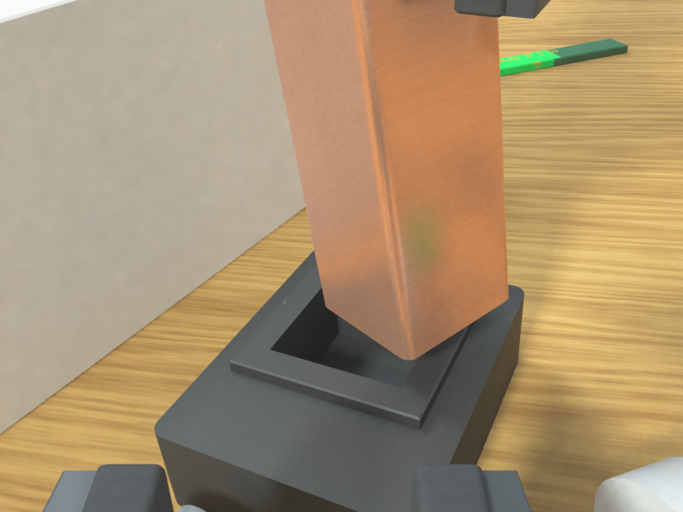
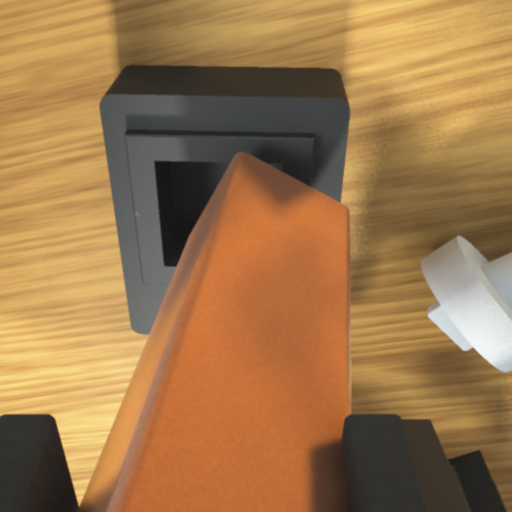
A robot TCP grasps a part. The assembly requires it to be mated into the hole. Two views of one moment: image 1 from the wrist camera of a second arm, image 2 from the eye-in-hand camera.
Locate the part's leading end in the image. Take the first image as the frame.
(414, 300)
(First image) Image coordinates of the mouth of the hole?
(363, 324)
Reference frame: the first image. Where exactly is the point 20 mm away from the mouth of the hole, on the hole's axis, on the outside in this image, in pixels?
(358, 252)
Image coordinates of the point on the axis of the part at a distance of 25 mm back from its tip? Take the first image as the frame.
(402, 200)
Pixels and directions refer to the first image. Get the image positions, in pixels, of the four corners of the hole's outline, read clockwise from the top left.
(333, 273), (451, 300), (401, 387), (269, 349)
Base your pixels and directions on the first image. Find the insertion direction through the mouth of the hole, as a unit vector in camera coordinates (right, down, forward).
[0.07, 0.83, 0.55]
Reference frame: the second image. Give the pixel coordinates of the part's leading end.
(265, 226)
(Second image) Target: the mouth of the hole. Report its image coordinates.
(220, 218)
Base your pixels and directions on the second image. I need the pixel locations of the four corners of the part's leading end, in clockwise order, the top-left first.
(238, 148), (353, 209), (289, 294), (185, 242)
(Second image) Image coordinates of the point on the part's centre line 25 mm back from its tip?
(252, 291)
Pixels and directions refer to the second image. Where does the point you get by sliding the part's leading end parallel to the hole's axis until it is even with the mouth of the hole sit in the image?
(266, 209)
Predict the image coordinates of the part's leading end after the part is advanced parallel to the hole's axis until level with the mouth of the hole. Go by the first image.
(415, 328)
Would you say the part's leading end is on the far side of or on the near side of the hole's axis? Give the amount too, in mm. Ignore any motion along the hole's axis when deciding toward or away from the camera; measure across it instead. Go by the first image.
2.2 mm to the near side
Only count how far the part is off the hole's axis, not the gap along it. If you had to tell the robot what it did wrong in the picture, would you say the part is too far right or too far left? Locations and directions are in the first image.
I'd say it's too far right.
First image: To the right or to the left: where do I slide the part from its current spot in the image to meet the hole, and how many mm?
To the left, 11.8 mm
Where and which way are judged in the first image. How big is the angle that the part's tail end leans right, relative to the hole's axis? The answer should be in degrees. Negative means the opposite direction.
-5.0
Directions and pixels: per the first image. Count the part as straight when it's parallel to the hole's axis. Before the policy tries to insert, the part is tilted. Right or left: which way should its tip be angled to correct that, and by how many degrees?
Left, 5.0 degrees
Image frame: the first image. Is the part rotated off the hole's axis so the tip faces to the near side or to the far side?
Near side
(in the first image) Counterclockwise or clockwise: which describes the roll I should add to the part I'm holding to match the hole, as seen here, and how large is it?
Counterclockwise, 27.0°.
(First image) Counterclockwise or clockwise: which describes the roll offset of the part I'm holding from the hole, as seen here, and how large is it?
Clockwise, 27.0°.
